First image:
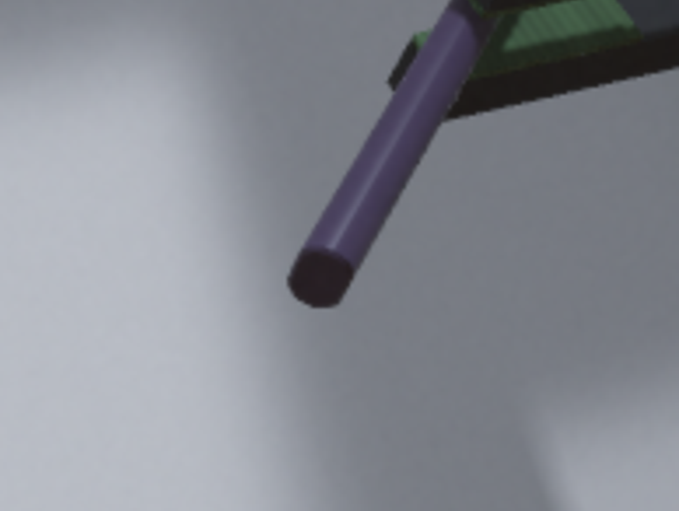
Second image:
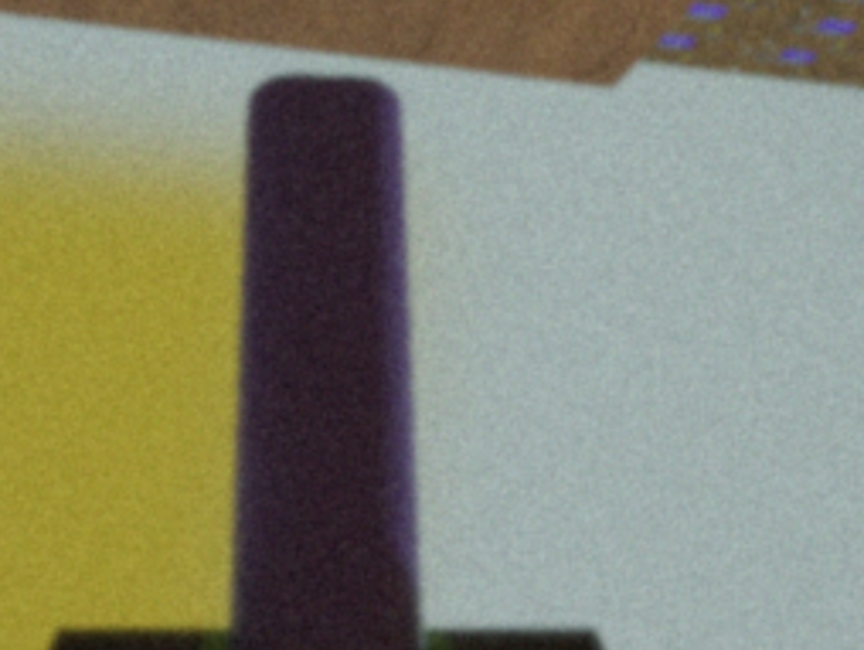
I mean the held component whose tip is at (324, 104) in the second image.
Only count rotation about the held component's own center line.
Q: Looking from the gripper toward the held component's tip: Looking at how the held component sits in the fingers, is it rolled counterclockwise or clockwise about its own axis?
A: Clockwise
